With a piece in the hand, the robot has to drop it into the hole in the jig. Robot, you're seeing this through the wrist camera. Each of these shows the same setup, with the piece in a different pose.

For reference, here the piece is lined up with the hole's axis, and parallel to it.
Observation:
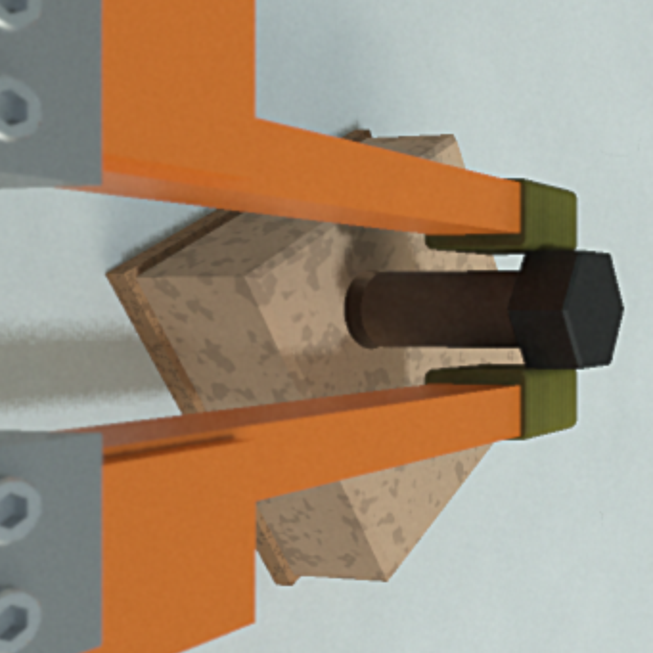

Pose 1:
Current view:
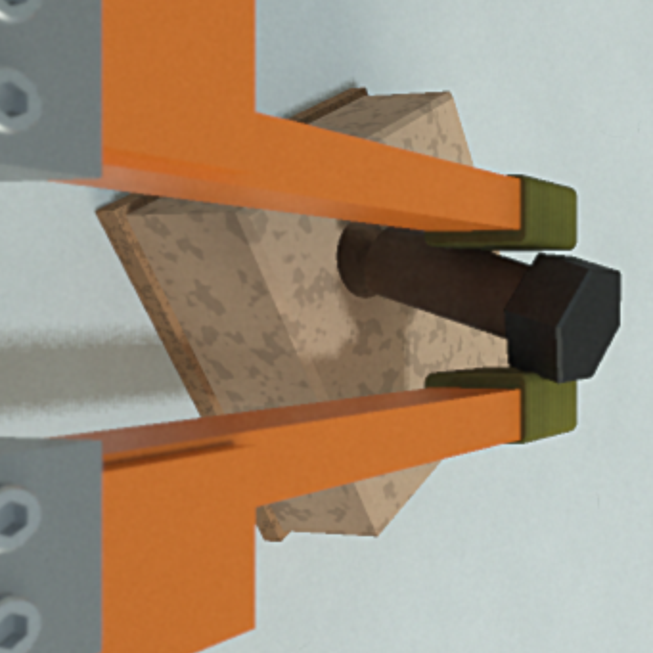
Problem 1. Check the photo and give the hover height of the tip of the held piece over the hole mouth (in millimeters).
3.9

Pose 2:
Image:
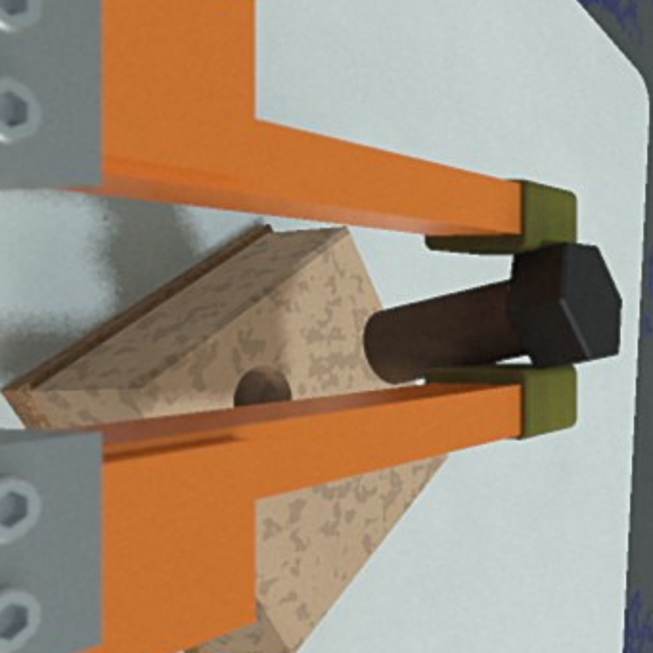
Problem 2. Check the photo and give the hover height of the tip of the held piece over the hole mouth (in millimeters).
30.4

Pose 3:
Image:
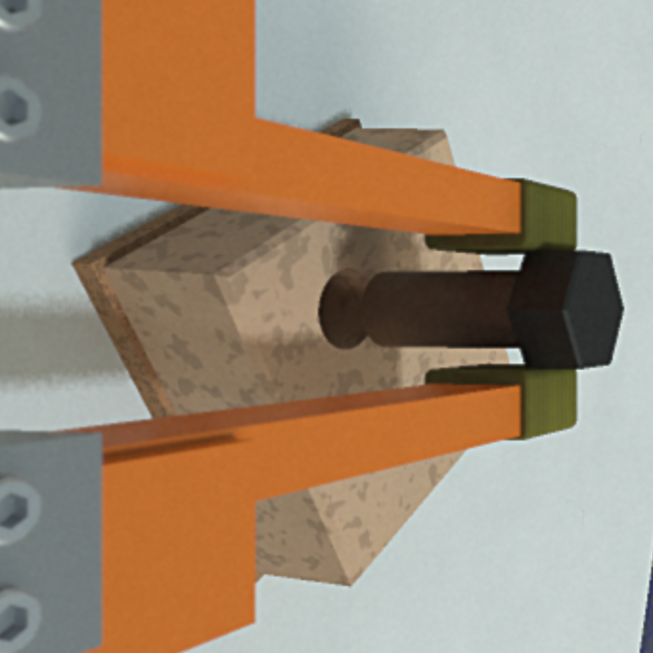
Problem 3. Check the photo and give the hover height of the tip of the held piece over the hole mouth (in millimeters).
4.0

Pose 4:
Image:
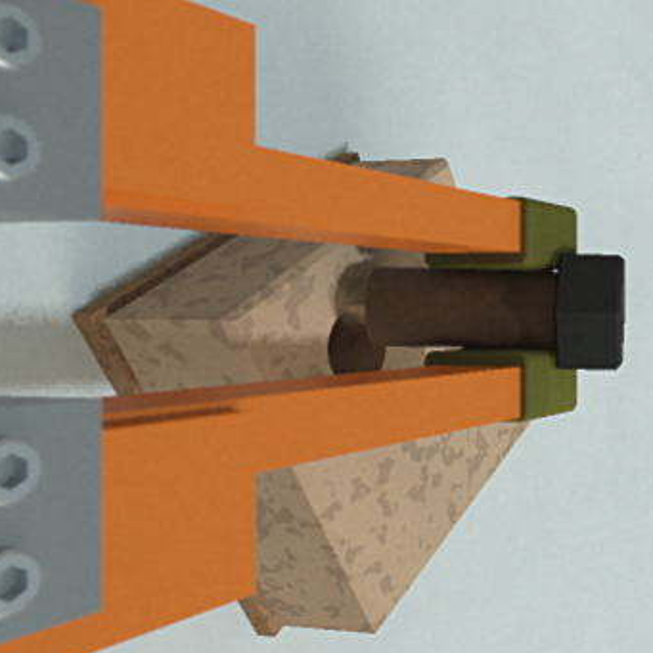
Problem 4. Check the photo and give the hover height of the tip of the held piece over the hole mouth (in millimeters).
3.3

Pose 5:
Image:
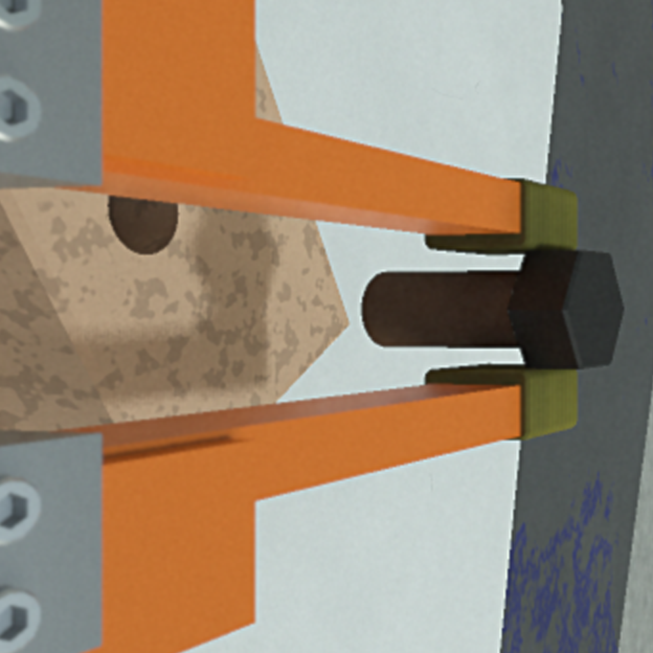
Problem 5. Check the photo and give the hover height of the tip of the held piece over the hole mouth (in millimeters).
26.5

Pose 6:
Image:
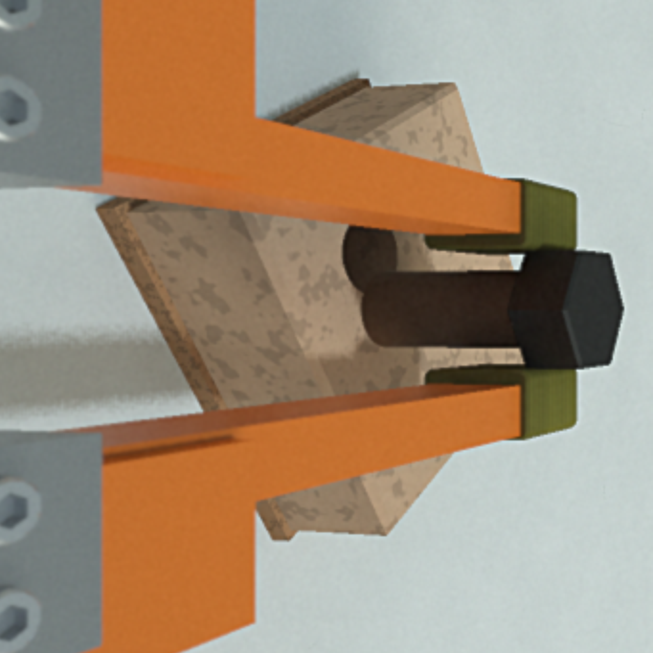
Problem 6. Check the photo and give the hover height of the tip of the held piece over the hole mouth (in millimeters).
0.1

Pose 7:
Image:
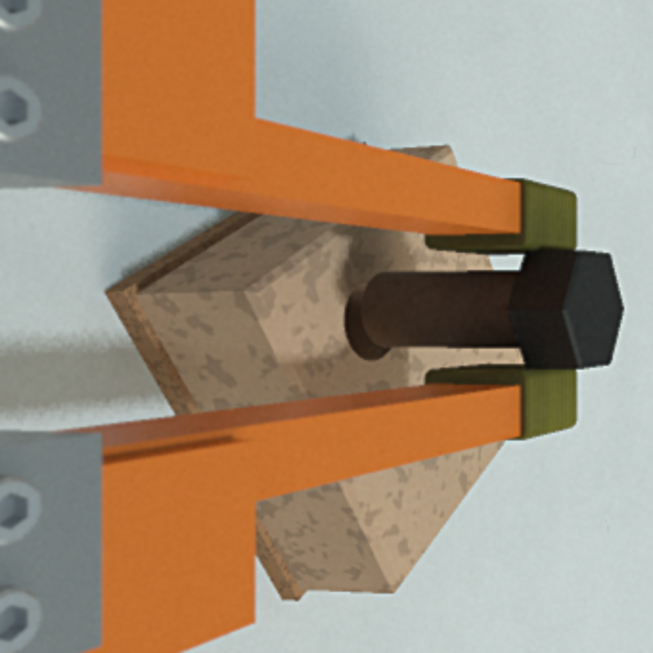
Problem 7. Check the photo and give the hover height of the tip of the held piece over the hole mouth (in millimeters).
3.0
